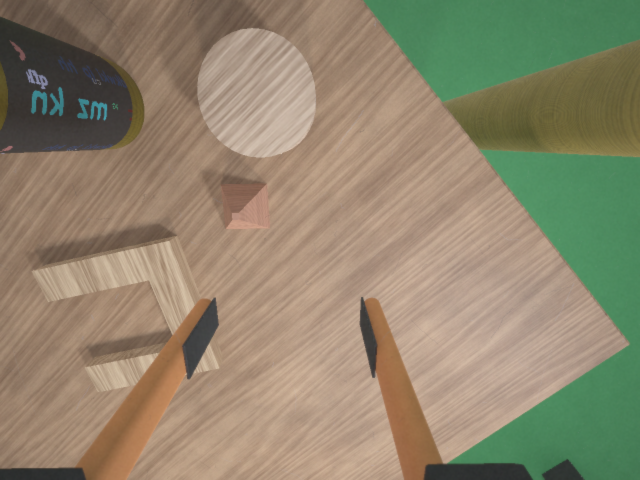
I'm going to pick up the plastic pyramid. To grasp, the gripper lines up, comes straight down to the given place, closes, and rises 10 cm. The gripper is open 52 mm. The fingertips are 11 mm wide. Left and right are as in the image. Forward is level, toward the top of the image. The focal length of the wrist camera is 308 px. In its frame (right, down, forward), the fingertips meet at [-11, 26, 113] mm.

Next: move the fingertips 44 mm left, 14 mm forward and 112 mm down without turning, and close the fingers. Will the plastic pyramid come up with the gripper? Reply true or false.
true

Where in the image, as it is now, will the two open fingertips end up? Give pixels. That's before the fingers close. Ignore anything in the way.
[200, 209] and [275, 209]
